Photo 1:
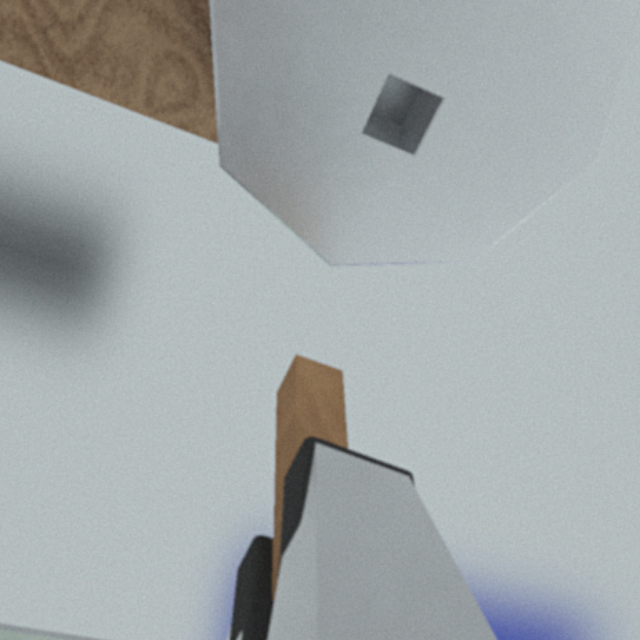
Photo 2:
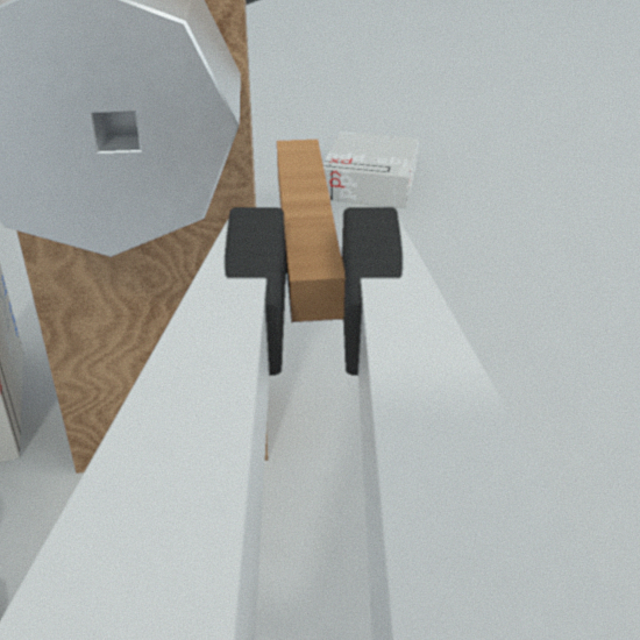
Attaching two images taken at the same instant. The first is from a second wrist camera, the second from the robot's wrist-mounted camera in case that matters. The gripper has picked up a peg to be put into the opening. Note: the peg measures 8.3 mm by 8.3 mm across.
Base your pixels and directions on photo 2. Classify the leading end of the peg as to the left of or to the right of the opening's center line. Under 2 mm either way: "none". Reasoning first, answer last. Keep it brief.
Tip at [297, 158], opening at [116, 132]
Gap along the axis ≈ 16.9 mm
Pushed straight in, it lands at [292, 126]
Its miss has a component of 174.5 px right
Scale that way ≈ 4.59 px/mm
Offset = 174.5 / 4.59 = 38.0 mm
Answer: Right

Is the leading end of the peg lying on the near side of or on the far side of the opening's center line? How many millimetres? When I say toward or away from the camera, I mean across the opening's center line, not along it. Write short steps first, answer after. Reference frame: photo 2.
Photo 2: tip at [297, 158], opening at [116, 132]
Photo 1: tip at [309, 381], opening at [402, 116]
Let g be the gap along the axis, d the offset away from photo 2's camera, and s the offset to the right in photo 2
s ≈ 38.0 mm
In photo 2 it looks -9.1 mm out along the axis: 0.41 g + 0.87 d - 0.25 s = -9.1
In photo 1 it looks 29.6 mm out along the axis: 0.42 g - 0.8 d + 0.44 s = 29.6
Solving: g = 16.6 mm, d = -7.4 mm
Answer: Near side, 7.4 mm

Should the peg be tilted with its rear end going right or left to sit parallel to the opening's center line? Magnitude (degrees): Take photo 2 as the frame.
Left, 1°

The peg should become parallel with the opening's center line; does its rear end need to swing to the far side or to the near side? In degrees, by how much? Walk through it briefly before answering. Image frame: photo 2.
If it were straight, the peg would be seen about 25° from end-on
It's seen about 30° from end-on
Its rear end leans 30 - 25 = 5° to the far side, so its tip points to the near side
Answer: Near side, 5°
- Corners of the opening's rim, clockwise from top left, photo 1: [389, 74], [443, 99], [414, 155], [361, 134]
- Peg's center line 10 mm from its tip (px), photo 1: [310, 419]
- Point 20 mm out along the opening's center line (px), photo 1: [427, 178]
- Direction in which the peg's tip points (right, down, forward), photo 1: [-0.02, -0.71, 0.71]
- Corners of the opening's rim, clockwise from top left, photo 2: [91, 113], [134, 111], [140, 150], [98, 152]
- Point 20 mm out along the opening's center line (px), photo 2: [100, 171]
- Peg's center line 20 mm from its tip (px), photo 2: [305, 212]
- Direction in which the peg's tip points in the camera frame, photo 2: [-0.09, -0.57, 0.82]
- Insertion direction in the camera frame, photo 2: [-0.08, -0.50, 0.86]
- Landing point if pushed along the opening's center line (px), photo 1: [300, 322]
